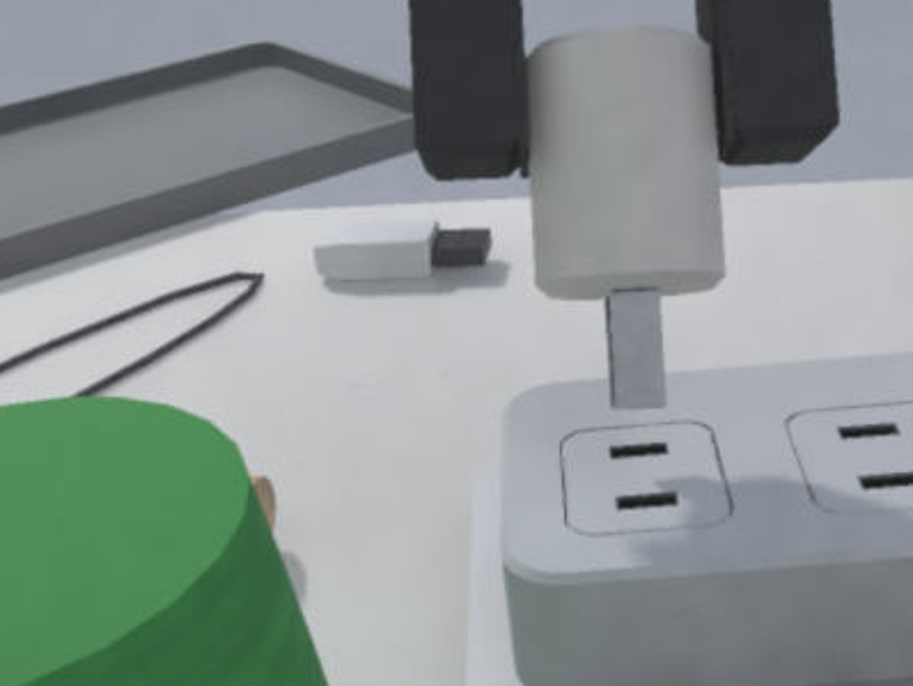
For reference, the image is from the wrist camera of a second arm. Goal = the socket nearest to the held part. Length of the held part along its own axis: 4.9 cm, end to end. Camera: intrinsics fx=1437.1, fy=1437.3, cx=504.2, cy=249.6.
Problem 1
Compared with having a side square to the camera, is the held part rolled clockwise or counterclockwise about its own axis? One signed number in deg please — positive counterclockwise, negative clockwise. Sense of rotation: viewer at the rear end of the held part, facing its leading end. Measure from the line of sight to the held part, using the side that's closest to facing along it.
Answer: 4

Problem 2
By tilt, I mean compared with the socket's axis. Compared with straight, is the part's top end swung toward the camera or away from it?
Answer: The top end is swung away from the camera.

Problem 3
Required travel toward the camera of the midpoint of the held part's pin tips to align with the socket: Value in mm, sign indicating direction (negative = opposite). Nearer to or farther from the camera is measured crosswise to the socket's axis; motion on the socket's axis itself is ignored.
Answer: 0
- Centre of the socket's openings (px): (642,474)
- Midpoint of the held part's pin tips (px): (637,408)
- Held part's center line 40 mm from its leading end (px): (620,109)
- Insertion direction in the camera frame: [0.10, 0.92, 0.39]
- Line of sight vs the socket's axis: 58°
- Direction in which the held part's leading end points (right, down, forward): [0.05, 0.99, -0.11]
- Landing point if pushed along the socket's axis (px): (642,474)
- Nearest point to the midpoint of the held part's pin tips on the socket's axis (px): (637,408)
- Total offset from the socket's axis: 0 mm
